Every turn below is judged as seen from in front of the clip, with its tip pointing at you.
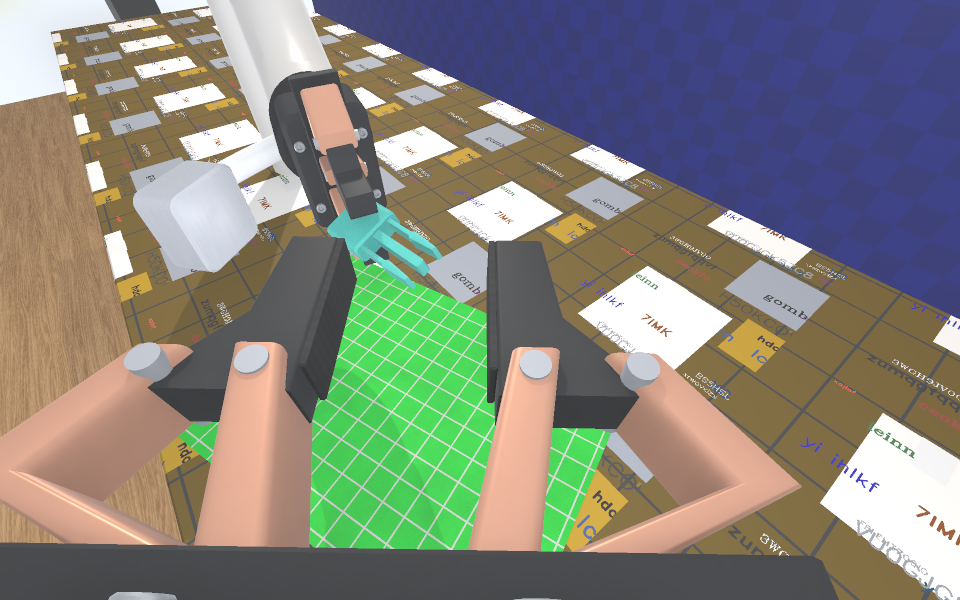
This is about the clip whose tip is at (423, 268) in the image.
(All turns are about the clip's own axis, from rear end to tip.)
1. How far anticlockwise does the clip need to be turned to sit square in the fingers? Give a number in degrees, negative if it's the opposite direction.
-21.5
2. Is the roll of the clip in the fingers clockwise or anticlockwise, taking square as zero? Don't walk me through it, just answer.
anticlockwise
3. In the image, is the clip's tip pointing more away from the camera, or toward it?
toward
